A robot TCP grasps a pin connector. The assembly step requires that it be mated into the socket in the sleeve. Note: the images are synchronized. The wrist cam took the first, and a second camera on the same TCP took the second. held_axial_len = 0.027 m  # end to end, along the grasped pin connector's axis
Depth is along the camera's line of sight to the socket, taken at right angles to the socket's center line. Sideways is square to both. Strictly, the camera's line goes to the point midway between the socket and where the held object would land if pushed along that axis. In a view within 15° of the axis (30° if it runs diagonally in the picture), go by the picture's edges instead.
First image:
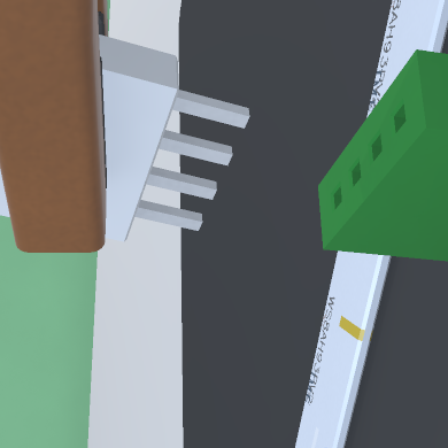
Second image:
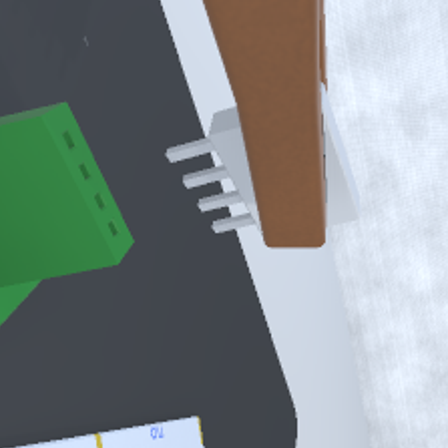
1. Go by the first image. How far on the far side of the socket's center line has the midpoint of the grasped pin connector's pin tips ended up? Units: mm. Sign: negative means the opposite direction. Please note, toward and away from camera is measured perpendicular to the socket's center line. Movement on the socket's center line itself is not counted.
3.5

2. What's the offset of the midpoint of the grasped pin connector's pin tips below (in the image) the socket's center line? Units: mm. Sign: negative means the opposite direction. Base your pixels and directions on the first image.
3.2

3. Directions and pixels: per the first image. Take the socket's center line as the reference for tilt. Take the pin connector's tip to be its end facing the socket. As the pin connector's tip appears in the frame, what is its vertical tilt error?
Tip tilted down

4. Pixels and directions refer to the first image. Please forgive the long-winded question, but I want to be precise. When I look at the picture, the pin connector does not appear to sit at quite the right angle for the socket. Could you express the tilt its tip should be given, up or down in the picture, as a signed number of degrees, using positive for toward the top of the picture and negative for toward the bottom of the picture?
+7°

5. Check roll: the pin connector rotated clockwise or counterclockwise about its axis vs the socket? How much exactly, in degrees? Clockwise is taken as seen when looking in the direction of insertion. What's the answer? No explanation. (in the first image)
Counterclockwise, 17°

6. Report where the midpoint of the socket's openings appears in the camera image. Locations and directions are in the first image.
(364, 160)

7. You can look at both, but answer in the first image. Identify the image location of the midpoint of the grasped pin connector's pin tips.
(221, 173)

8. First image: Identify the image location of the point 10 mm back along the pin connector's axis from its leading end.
(140, 154)

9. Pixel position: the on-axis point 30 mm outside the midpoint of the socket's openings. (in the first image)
(110, 130)

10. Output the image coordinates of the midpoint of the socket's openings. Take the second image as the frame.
(93, 186)

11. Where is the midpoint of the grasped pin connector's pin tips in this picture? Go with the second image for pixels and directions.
(193, 194)

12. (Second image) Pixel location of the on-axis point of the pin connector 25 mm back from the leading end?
(332, 158)

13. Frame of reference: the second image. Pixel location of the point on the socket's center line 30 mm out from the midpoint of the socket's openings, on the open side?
(263, 150)

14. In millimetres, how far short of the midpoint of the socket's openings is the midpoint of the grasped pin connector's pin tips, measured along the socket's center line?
15.9 mm

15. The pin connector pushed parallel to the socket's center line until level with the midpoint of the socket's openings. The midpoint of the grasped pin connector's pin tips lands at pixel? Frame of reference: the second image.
(107, 211)

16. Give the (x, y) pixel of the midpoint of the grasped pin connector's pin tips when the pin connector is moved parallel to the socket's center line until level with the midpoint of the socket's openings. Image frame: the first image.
(346, 187)

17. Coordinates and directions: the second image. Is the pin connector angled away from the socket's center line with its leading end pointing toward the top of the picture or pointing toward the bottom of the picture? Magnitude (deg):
Down, 2°
